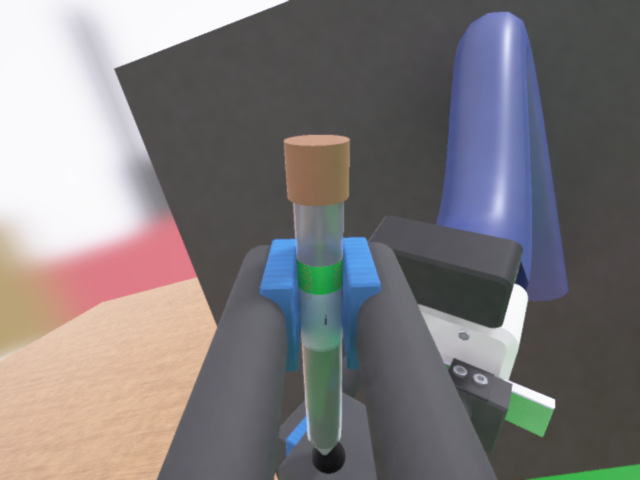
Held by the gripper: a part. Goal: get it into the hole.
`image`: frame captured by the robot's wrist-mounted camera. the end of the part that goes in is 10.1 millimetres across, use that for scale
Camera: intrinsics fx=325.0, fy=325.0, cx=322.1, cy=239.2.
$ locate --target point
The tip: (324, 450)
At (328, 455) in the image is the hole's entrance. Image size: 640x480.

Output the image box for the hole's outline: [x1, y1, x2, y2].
[311, 438, 345, 474]

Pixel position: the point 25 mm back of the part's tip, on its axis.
(323, 395)

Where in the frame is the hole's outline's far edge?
(328, 438)

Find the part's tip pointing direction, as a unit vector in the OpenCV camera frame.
[0.02, 0.90, 0.44]

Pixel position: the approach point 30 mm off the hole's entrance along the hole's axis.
(327, 387)

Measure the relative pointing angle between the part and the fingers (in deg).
90°

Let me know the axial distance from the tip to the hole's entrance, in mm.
0.9 mm

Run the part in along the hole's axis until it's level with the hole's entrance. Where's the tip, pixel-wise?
(324, 452)

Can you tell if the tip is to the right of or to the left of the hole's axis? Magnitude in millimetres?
left, 1.1 mm

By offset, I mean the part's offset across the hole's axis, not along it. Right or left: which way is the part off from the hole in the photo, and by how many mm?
Left, 1.1 mm

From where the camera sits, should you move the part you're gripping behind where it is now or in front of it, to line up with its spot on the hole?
In front

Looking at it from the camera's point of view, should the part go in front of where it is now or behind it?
front

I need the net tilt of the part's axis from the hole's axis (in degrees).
0°
